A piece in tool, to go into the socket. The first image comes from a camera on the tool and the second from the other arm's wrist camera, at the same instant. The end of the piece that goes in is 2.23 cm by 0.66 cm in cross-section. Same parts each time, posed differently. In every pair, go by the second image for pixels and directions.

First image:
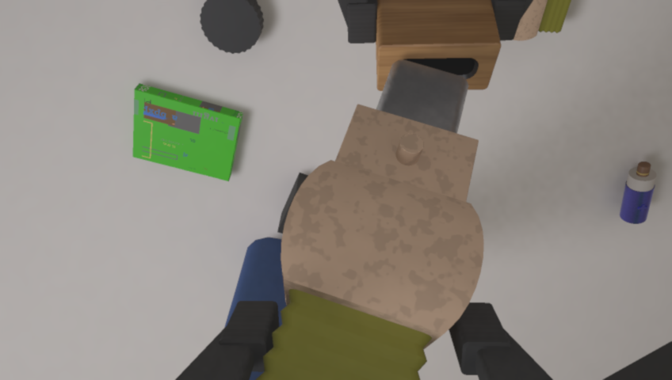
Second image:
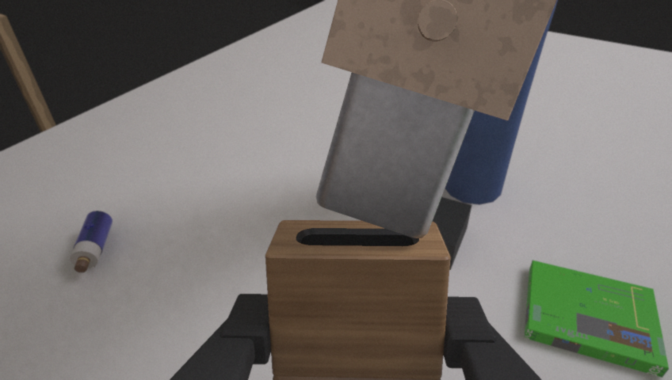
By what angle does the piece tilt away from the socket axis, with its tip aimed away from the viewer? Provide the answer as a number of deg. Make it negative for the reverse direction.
0
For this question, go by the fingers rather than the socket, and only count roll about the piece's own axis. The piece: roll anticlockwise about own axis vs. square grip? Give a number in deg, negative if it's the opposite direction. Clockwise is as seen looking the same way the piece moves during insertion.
-7
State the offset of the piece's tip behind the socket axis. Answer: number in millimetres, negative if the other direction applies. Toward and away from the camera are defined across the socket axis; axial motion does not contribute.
-2.7
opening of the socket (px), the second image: (357, 236)
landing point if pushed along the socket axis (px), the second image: (369, 242)

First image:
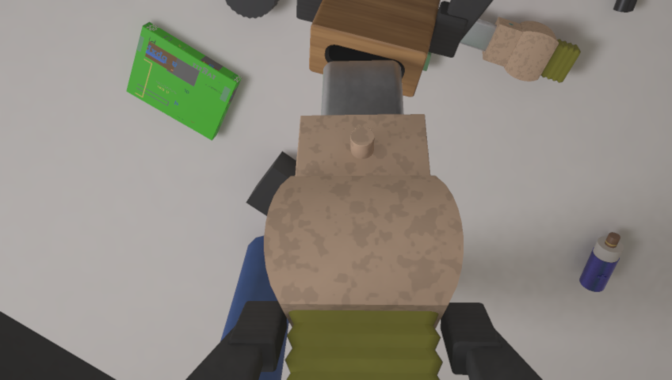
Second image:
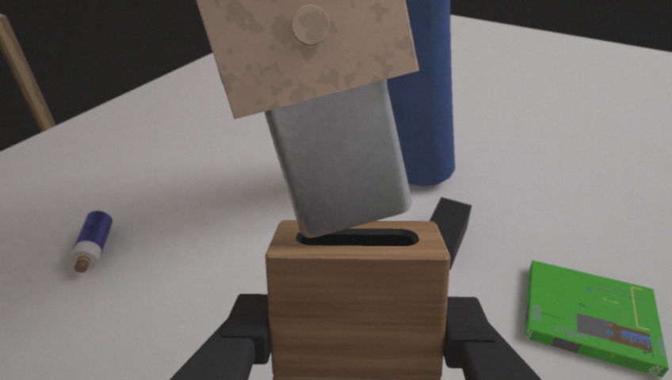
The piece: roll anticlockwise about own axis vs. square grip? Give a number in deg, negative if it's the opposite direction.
0
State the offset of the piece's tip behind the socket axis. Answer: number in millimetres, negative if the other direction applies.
-1.9
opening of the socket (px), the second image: (357, 236)
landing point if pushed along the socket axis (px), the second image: (356, 240)

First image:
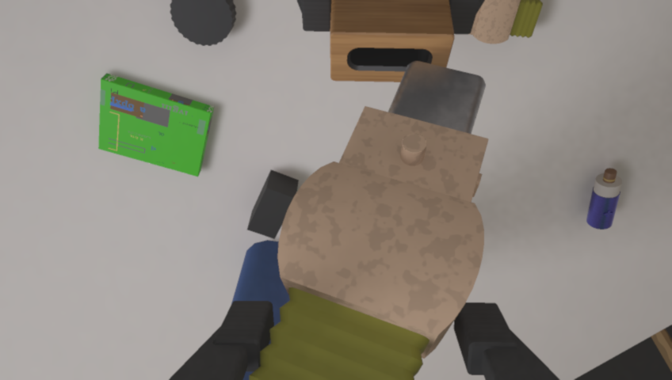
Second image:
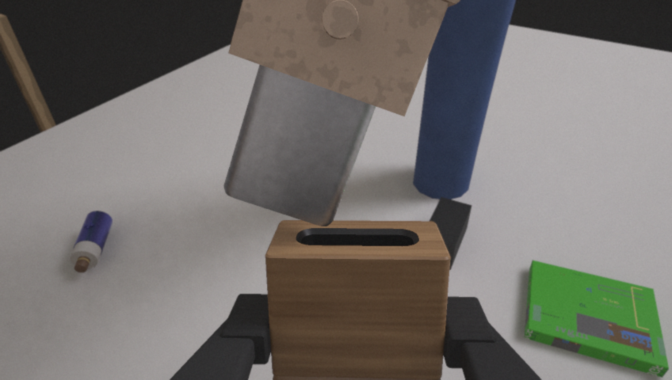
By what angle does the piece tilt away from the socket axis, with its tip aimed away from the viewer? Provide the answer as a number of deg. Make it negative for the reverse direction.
0
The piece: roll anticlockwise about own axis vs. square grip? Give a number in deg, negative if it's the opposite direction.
0
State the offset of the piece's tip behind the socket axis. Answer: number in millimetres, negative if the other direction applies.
0.9
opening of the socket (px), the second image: (357, 236)
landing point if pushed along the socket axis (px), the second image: (279, 236)

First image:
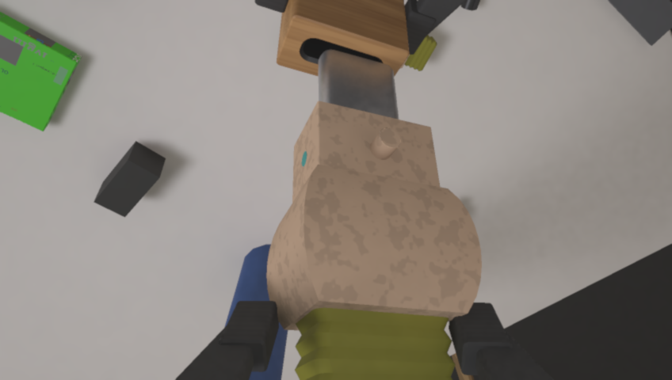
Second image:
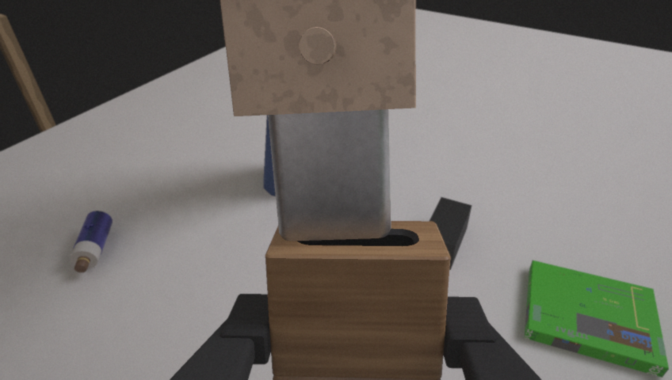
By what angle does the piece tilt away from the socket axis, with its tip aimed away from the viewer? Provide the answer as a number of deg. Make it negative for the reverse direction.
-1
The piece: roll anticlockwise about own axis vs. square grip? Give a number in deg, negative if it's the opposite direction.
-24
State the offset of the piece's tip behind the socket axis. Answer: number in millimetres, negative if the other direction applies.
0.1
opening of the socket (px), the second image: (357, 236)
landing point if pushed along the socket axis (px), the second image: (335, 236)
